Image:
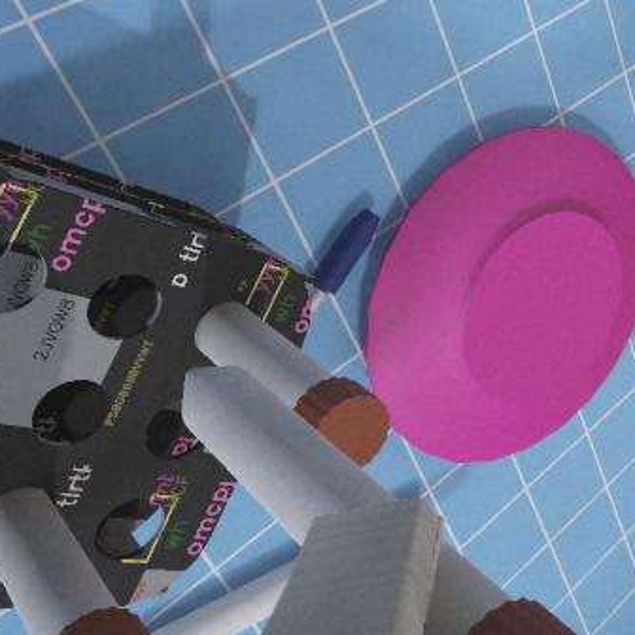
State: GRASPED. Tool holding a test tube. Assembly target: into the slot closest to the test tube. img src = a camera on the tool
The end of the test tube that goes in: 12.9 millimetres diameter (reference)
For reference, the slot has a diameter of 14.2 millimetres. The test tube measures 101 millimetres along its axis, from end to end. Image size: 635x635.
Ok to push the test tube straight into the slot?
Yes. It's lined up and straight, so guide it straight in.
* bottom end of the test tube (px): (194, 376)
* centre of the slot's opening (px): (125, 307)
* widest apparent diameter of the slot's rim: 77 px
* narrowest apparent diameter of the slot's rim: 61 px
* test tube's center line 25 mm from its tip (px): (253, 432)
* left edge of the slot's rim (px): (87, 318)
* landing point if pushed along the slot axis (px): (123, 308)
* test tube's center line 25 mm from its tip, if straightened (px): (253, 433)
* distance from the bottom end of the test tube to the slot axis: 0.3 mm
